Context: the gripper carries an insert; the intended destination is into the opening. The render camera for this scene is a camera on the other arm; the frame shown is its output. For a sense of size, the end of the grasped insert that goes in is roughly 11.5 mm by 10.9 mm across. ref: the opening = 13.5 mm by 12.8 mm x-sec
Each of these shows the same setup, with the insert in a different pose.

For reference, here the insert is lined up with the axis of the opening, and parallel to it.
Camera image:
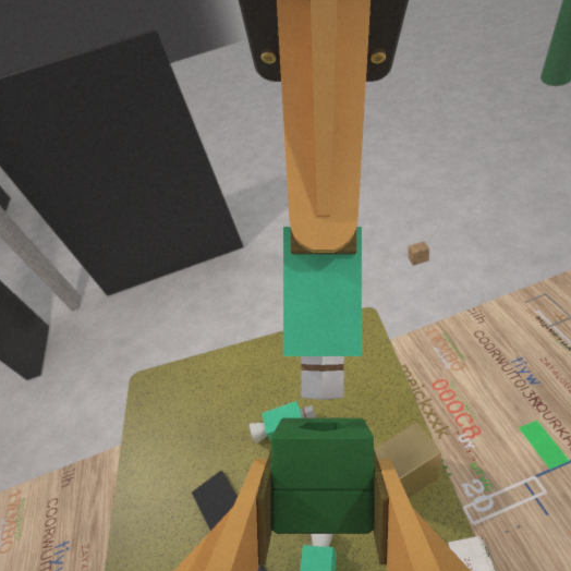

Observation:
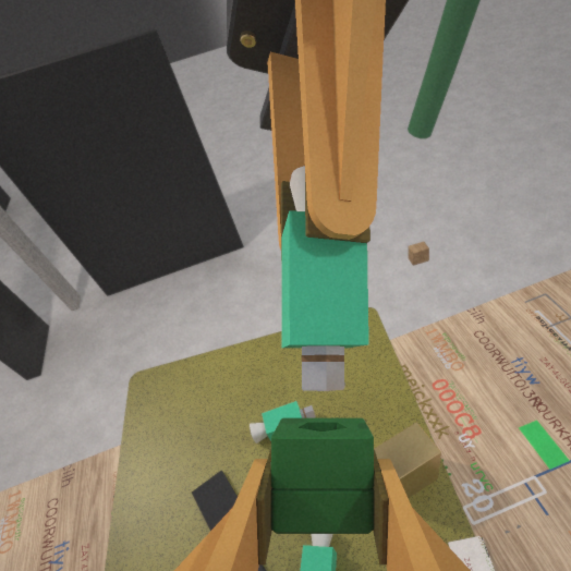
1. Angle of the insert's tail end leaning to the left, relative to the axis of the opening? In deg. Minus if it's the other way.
0
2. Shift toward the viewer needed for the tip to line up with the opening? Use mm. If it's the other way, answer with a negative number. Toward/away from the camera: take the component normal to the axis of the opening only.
-4
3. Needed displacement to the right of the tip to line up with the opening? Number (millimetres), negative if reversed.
0
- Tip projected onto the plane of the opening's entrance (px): (322, 428)

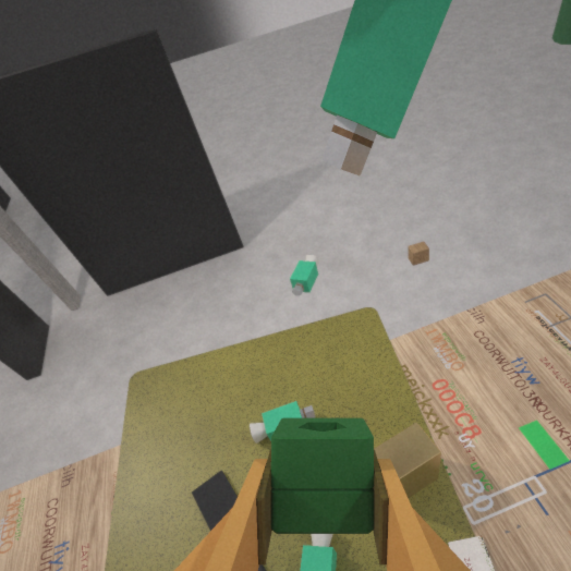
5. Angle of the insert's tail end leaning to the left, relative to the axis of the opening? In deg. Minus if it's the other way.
-21
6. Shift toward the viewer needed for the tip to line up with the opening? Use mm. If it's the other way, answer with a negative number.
1
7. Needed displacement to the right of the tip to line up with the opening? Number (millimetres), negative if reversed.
-5
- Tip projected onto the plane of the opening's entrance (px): (341, 425)
